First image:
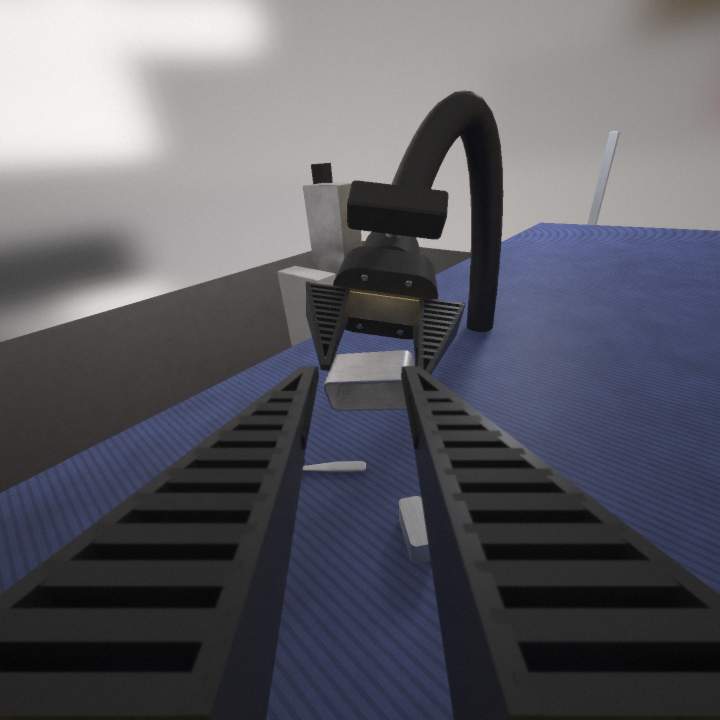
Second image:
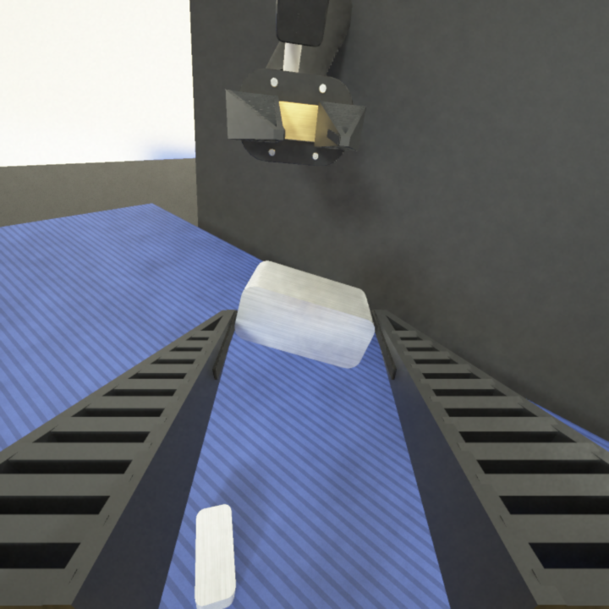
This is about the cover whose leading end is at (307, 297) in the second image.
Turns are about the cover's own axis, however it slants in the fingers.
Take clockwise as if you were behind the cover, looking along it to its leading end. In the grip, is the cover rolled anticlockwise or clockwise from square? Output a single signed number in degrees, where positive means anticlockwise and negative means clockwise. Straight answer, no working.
-17
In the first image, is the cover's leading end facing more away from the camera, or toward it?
toward
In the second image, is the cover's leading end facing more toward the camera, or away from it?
away
